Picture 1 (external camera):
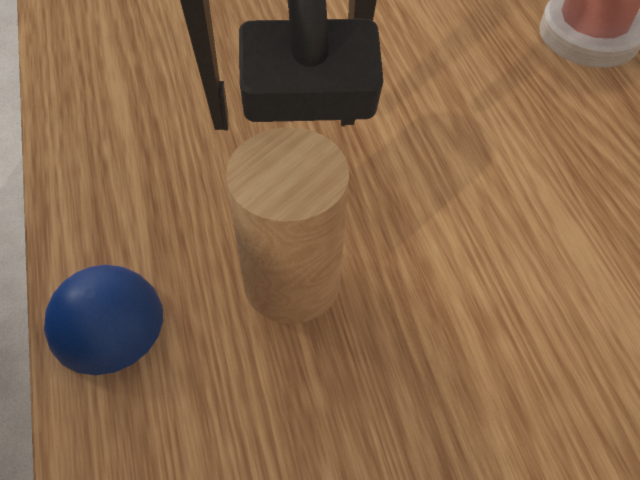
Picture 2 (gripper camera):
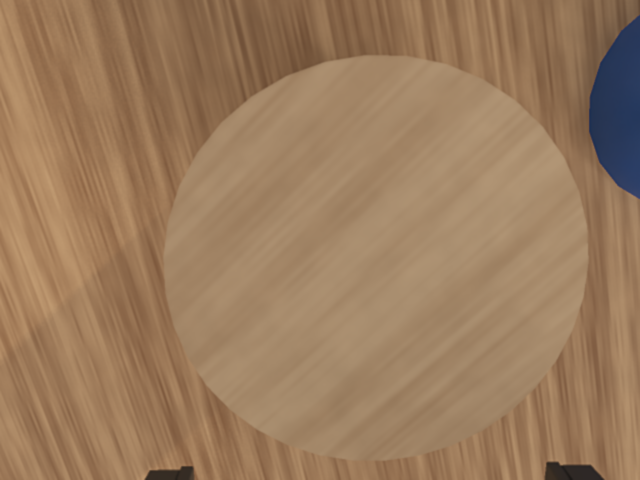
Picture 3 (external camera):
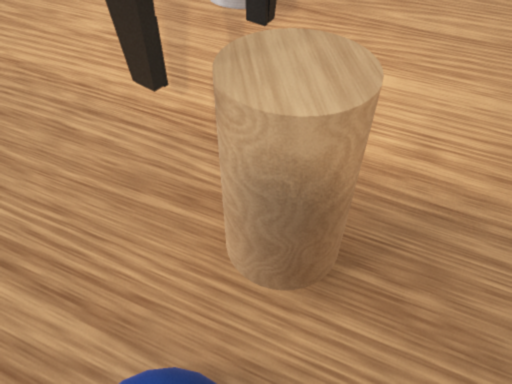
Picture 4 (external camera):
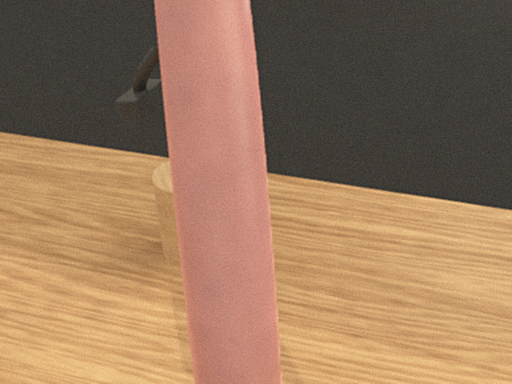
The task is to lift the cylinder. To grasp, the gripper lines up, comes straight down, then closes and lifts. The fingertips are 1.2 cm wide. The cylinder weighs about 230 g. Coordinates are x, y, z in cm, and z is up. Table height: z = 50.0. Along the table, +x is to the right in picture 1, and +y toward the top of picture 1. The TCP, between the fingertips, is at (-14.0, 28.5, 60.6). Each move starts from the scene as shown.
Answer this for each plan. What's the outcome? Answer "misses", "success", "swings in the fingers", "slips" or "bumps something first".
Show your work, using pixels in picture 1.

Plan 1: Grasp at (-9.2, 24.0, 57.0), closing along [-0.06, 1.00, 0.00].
Open fingertips: (360, 178) and (370, 267)
Their height above the table: 7.0 cm
Way in: clear.
Between the pads: nothing. They close 0.6 cm to the side of it.
Answer: misses

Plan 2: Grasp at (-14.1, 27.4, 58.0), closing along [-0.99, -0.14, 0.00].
Open fingertips: (229, 170) and (336, 160)
Their height above the table: 8.0 cm
Way in: clear.
The fingers overlap it by 3.3 cm from their tips.
They meet a corner or a slope.
That's too steep for friction to hold.
Answer: slips
